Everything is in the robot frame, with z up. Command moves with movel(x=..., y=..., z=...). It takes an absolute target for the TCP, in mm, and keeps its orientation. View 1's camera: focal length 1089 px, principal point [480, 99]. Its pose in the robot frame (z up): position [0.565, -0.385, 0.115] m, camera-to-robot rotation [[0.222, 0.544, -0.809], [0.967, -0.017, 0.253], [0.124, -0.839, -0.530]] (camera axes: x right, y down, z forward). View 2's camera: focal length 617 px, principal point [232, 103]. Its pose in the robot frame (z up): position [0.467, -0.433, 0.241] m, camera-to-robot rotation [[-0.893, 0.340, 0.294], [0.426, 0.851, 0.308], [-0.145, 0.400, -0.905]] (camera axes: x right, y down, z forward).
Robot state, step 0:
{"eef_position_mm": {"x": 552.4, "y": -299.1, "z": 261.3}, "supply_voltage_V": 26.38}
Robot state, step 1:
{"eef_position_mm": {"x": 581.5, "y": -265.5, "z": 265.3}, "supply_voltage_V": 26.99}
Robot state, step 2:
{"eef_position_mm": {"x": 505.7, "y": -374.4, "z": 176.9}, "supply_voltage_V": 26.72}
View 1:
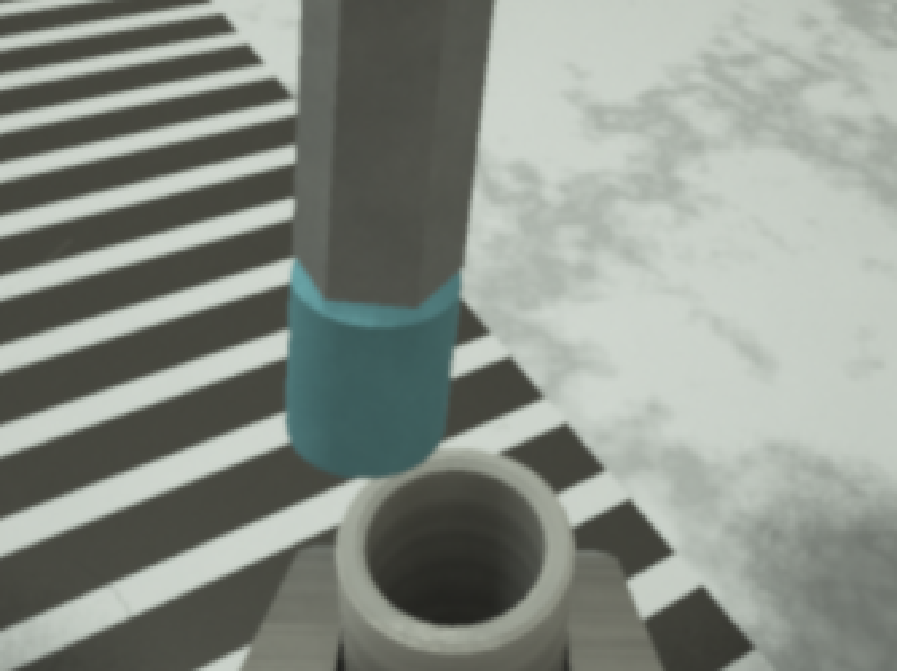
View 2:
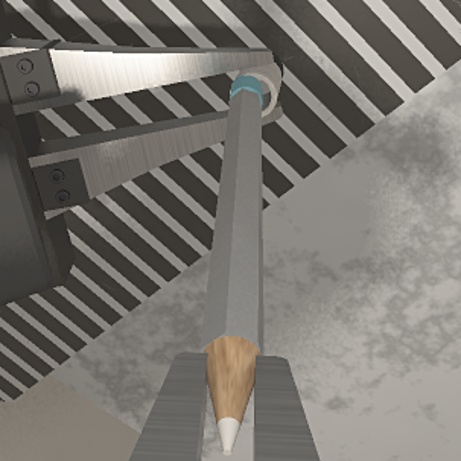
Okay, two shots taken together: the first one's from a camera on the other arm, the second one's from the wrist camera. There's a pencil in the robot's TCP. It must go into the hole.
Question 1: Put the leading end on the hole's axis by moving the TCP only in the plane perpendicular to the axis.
movel(x=507.1, y=-368.9, z=177.5)
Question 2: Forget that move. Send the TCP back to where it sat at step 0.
movel(x=552.4, y=-299.1, z=261.3)
